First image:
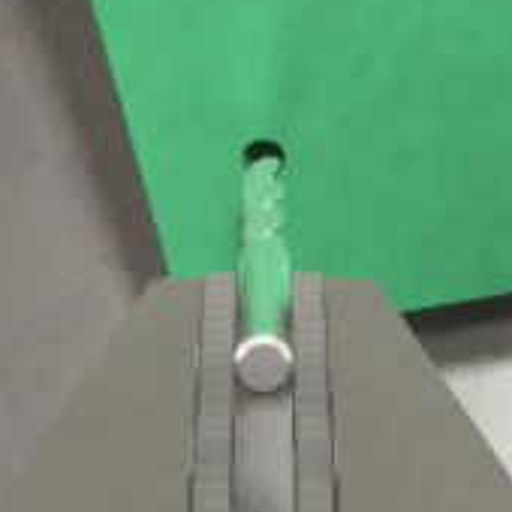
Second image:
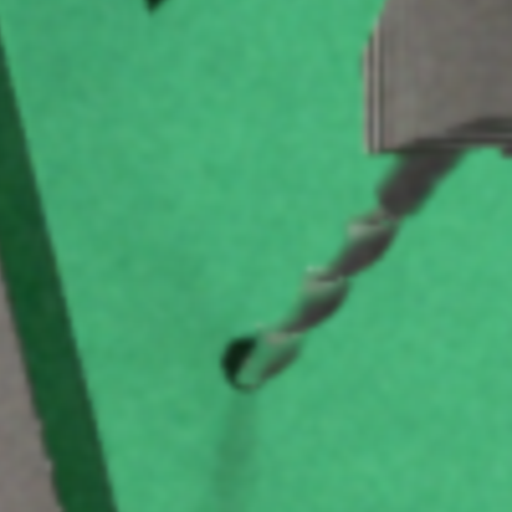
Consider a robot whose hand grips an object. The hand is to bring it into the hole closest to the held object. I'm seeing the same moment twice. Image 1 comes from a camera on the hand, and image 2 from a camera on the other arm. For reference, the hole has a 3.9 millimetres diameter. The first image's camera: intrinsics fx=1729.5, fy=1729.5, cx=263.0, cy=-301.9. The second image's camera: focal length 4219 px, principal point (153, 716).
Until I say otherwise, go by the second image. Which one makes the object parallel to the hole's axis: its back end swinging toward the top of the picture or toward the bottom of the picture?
Down
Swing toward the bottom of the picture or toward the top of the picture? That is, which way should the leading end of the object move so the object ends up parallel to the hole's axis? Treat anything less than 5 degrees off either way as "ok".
Up
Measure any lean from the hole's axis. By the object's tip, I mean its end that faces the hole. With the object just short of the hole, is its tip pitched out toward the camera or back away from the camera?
Out toward the camera
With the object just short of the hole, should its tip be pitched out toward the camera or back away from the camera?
Back away from the camera
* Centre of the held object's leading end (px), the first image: (263, 172)
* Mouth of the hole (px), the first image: (263, 158)
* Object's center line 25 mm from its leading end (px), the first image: (263, 247)
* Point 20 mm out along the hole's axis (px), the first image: (257, 298)
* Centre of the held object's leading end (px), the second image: (255, 369)
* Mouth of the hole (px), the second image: (247, 363)
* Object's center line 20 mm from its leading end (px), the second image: (353, 249)
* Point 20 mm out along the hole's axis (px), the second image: (346, 349)
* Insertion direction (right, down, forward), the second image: [-0.30, -0.04, 0.95]
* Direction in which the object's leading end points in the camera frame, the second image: [-0.29, 0.31, 0.90]
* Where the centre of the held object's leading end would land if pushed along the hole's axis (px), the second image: (247, 370)
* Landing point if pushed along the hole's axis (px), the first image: (263, 162)
